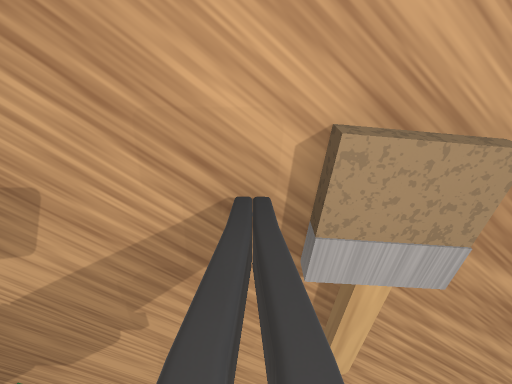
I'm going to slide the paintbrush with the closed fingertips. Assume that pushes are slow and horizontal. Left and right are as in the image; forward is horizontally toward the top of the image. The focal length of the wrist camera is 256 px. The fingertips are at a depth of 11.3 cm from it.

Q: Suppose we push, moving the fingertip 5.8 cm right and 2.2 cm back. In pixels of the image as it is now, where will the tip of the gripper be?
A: (373, 254)

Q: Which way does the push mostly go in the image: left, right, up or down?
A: right

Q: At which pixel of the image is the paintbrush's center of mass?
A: (377, 257)

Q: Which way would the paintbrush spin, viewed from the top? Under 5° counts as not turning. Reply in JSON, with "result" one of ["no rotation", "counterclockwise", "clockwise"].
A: {"result": "no rotation"}
